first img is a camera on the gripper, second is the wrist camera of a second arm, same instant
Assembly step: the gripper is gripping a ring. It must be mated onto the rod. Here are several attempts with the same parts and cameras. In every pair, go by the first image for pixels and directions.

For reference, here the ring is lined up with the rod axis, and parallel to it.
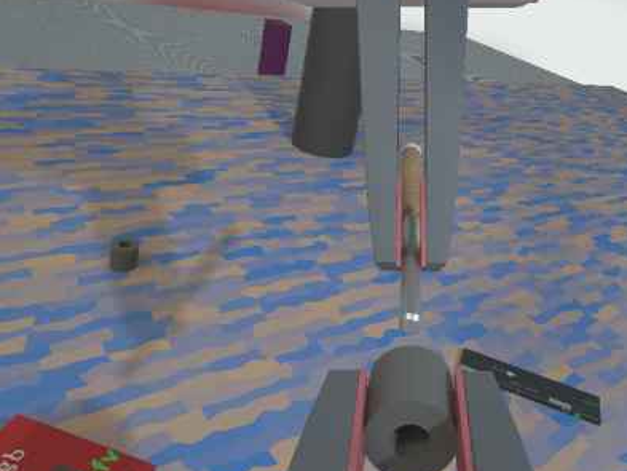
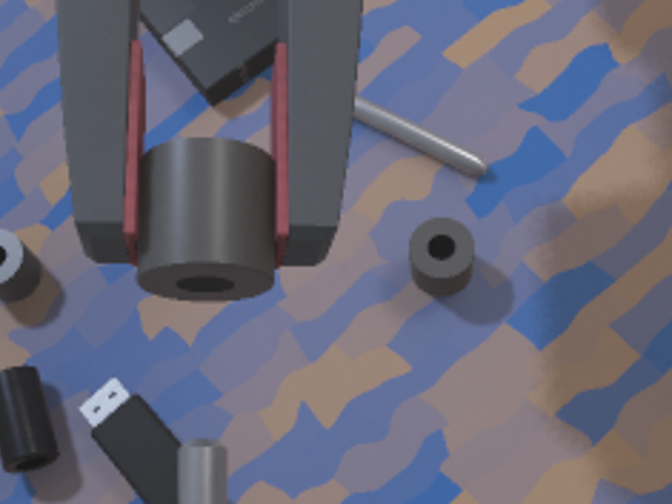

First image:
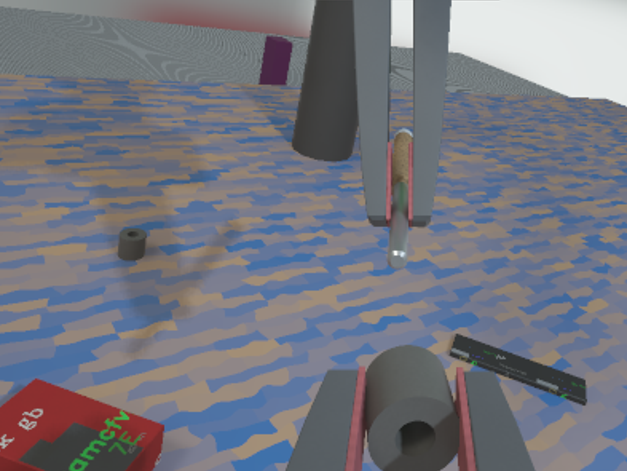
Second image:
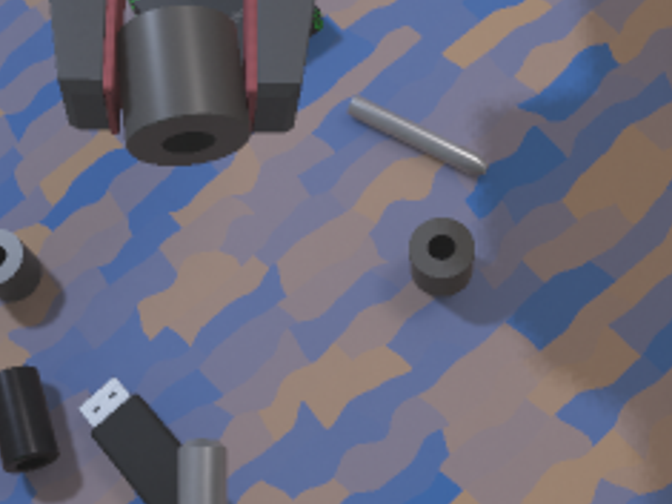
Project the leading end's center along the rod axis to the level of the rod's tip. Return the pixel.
(406, 284)
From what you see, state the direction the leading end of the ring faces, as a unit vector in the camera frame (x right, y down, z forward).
[-0.12, -0.22, 0.97]

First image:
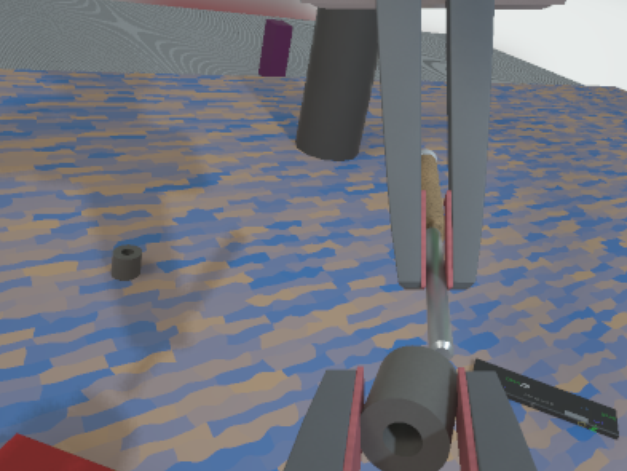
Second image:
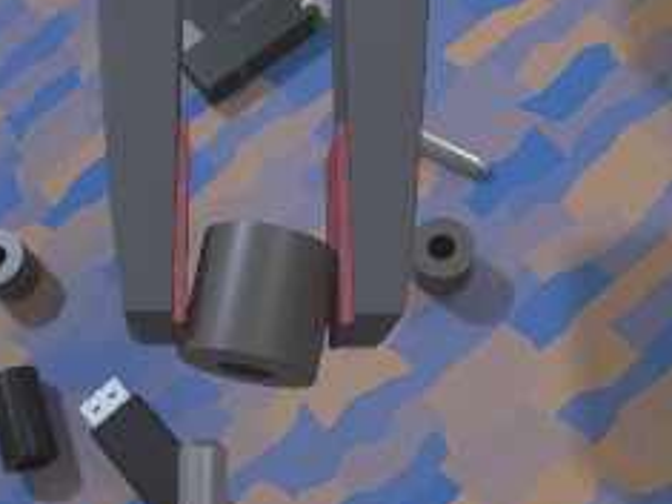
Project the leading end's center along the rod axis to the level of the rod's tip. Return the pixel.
(418, 355)
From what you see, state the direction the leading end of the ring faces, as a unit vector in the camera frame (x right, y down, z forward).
[0.21, -0.24, 0.95]

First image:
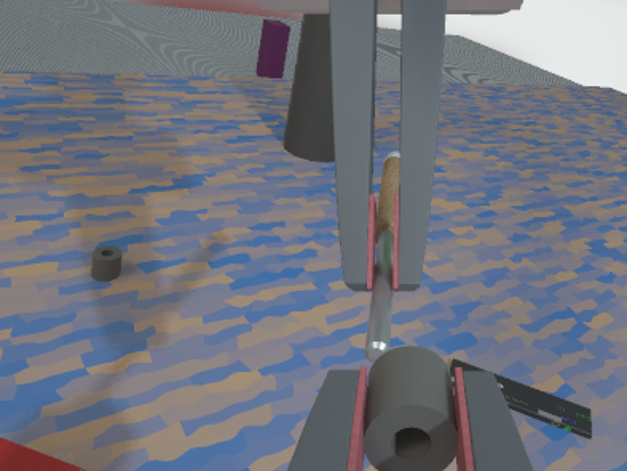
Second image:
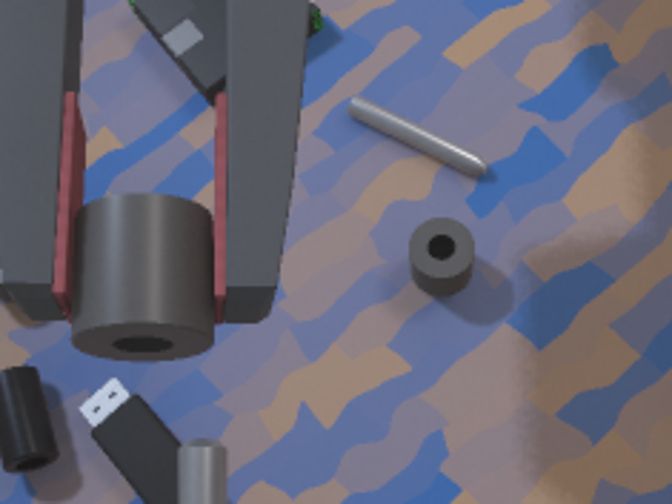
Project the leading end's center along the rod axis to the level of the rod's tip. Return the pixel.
(409, 346)
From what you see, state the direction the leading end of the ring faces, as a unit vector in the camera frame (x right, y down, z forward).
[-0.01, -0.30, 0.95]

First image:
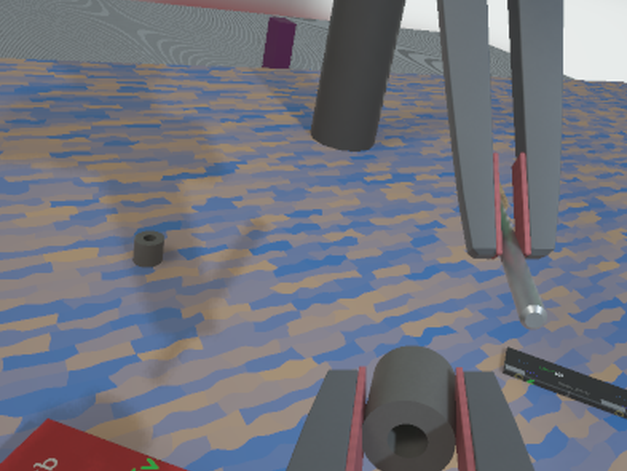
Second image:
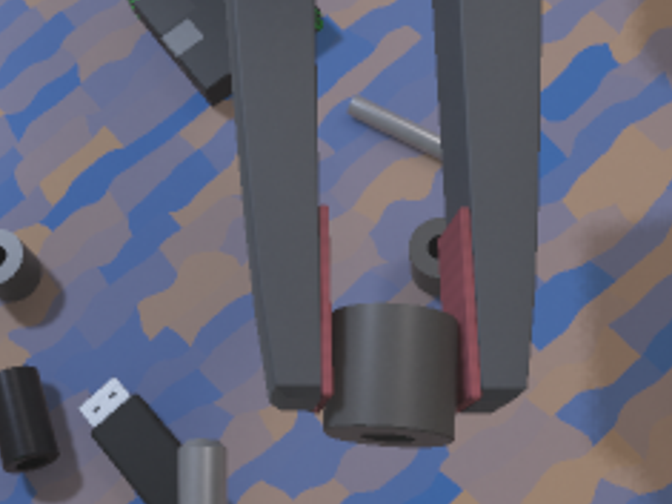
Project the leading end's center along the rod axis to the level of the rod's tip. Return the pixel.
(414, 373)
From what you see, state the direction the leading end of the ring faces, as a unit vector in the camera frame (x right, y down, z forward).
[0.09, -0.26, 0.96]
